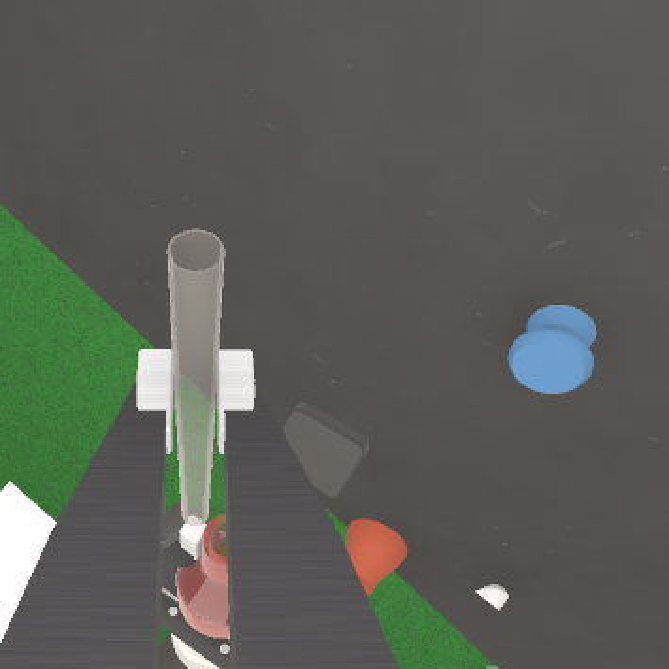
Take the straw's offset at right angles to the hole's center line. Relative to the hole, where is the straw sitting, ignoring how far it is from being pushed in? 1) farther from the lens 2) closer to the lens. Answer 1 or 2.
1
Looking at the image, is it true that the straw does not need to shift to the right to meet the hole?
No
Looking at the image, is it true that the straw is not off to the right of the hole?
Yes
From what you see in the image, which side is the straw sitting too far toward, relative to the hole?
The left
